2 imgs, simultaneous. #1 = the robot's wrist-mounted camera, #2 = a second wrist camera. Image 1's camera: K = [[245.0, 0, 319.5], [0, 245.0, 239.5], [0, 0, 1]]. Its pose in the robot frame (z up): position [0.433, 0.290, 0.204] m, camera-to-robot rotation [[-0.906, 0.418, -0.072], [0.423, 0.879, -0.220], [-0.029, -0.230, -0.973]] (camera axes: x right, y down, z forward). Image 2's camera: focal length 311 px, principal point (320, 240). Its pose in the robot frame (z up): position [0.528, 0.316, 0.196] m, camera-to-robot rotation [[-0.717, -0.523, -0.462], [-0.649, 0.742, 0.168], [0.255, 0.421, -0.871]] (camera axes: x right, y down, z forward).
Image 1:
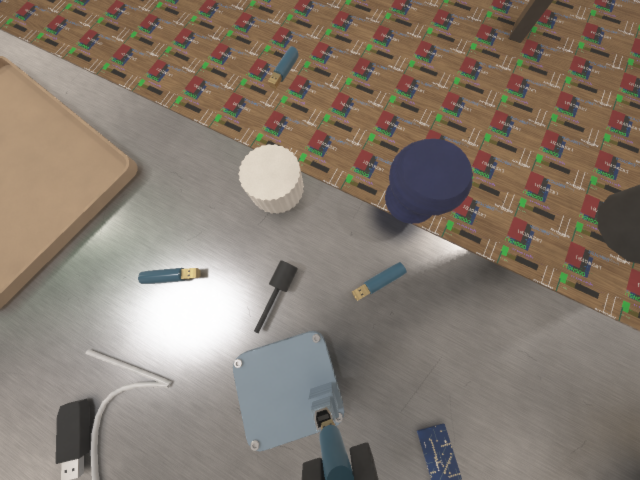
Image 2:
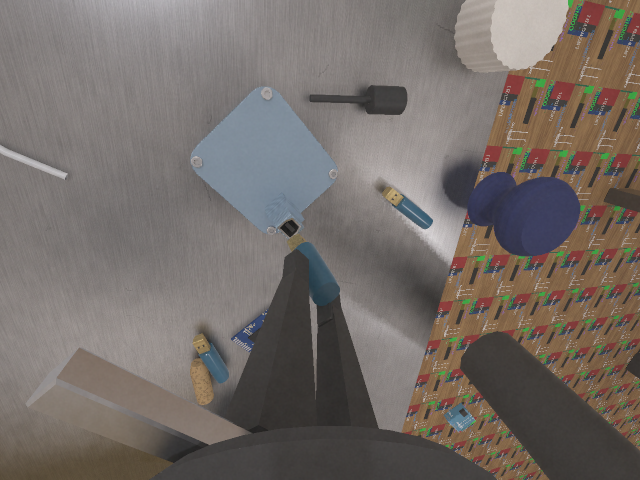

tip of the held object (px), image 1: (328, 428)
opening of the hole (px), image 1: (323, 418)
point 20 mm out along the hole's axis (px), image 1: (322, 437)
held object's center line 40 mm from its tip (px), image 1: (339, 476)
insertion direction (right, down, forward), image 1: [0.03, 0.23, 0.97]
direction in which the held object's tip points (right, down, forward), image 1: [-0.07, 0.27, 0.96]
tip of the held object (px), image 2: (296, 240)
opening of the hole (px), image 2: (290, 227)
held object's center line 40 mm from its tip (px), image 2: (322, 287)
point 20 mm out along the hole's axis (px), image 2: (297, 243)
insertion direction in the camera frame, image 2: [-0.25, -0.42, 0.87]
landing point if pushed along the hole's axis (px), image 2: (292, 232)
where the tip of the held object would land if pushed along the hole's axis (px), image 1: (328, 417)
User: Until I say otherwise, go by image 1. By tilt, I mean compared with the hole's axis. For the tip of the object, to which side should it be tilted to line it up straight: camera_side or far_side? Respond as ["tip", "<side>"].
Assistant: ["tip", "camera_side"]
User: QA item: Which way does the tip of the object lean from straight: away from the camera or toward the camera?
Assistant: The tip leans 3° away from the camera.
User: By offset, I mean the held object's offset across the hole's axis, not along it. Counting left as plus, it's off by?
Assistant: -2.9 mm
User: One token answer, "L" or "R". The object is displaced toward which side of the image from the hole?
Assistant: R
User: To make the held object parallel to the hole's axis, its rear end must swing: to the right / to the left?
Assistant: left
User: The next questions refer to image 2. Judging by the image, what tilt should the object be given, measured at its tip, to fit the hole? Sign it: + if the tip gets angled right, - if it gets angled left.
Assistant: 3°
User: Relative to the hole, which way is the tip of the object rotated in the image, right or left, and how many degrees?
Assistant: Left, 3 degrees
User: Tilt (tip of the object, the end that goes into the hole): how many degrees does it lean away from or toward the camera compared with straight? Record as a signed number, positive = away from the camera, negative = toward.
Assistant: -6°
